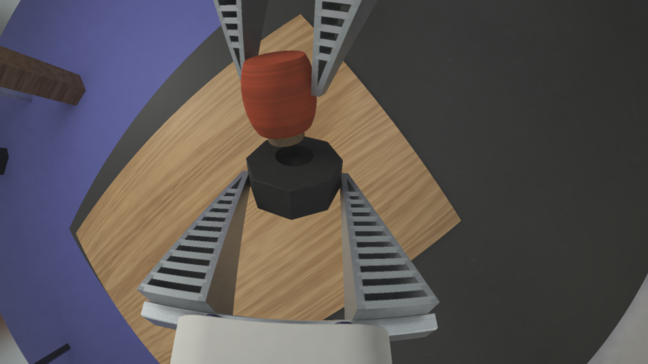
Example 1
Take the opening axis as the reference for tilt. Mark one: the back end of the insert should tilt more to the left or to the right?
right

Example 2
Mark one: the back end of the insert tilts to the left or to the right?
left

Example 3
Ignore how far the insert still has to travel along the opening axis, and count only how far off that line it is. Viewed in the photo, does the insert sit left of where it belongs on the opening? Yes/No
Yes

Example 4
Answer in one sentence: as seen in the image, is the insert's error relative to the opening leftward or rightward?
Its error is leftward.

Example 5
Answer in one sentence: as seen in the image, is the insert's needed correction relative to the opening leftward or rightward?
Its needed correction is rightward.

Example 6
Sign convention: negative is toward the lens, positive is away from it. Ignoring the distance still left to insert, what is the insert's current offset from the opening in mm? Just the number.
3

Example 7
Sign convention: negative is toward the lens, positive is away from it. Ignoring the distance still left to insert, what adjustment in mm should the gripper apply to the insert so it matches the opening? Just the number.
-3
